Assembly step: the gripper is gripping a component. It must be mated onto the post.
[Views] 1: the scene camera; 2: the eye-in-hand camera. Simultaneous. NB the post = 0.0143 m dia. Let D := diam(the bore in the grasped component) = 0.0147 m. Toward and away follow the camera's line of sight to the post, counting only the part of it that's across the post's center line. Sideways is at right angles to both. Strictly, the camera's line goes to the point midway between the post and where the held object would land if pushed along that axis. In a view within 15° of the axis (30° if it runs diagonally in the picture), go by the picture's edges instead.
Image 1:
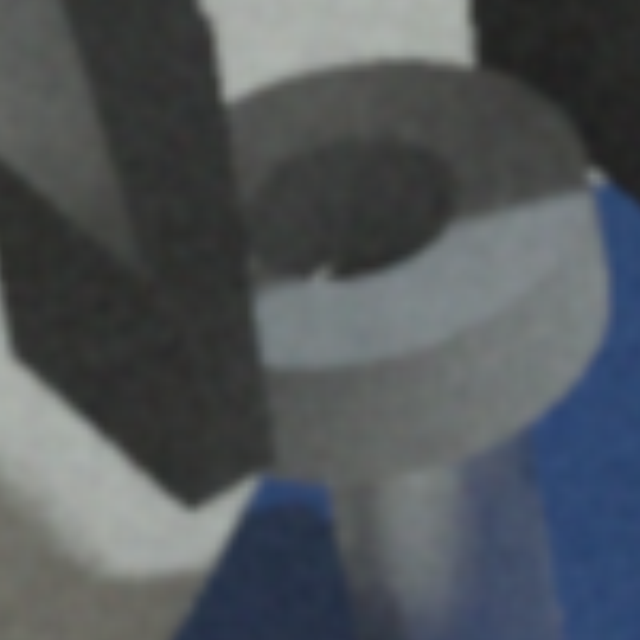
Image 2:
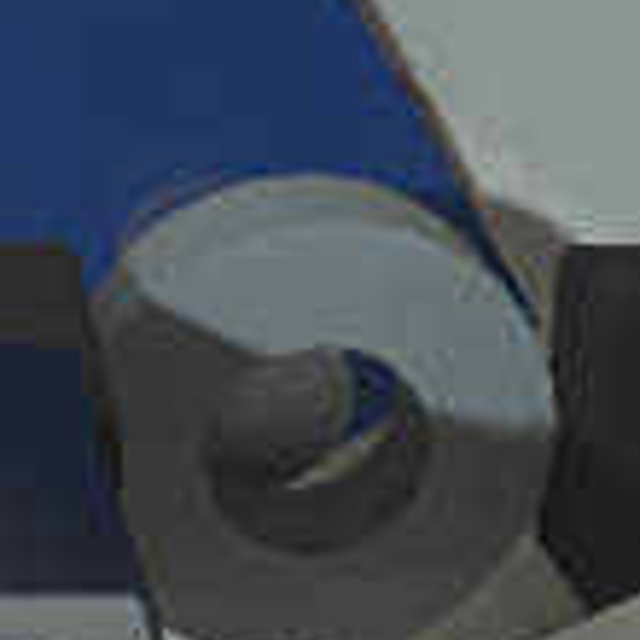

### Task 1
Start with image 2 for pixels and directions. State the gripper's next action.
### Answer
Shift the component 2.8 mm left. Then guide it straight on.
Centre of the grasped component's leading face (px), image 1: [375, 327]
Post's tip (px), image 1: [403, 310]
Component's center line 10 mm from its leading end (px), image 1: [351, 211]
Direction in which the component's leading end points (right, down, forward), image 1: [0.22, 0.68, 0.70]
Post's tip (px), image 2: [250, 399]
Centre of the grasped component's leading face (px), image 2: [291, 392]
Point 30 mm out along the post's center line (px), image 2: [315, 600]
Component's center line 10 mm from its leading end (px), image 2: [318, 451]
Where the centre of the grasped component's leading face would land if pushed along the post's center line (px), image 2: [290, 389]
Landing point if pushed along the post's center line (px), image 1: [377, 334]
